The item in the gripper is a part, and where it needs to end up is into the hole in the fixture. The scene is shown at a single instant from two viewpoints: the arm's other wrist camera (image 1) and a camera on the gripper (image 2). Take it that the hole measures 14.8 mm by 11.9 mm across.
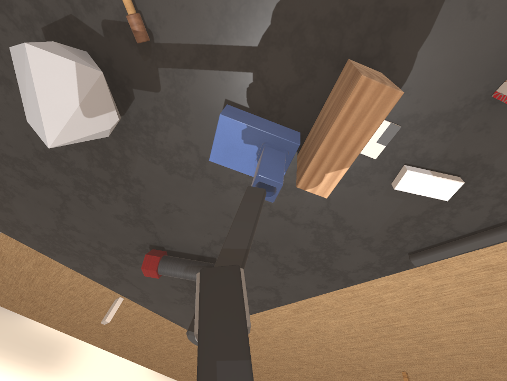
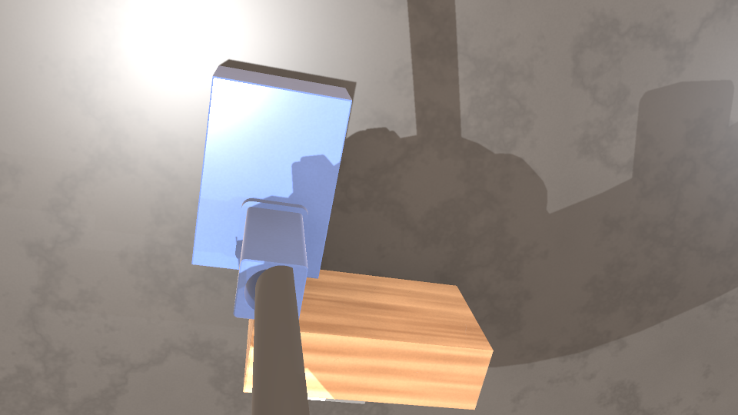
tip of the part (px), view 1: (256, 191)
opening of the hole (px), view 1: (265, 189)
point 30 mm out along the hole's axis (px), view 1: (259, 220)
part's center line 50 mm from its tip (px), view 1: (235, 250)
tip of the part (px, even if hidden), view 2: (280, 287)
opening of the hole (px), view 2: (270, 292)
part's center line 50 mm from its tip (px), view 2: (287, 395)
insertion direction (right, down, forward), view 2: [-0.14, -0.36, 0.92]
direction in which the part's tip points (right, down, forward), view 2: [-0.16, -0.30, 0.94]
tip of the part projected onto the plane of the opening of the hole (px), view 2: (280, 274)
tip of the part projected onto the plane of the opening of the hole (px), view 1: (258, 184)
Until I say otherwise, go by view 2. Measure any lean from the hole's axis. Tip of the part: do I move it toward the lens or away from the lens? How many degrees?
Toward the lens, 4°
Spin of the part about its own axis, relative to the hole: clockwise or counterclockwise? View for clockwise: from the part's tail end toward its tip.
counterclockwise
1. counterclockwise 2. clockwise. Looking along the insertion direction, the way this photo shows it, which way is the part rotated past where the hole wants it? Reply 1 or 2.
1
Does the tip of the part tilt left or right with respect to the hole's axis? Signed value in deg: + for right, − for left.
-1
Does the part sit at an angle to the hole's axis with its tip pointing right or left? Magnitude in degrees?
left, 1°
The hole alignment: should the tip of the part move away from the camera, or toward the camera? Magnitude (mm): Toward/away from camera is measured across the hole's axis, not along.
away, 5.8 mm
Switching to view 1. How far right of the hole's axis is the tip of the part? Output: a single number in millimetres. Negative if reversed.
-5.7
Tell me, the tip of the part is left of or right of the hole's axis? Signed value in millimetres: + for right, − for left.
-5.7
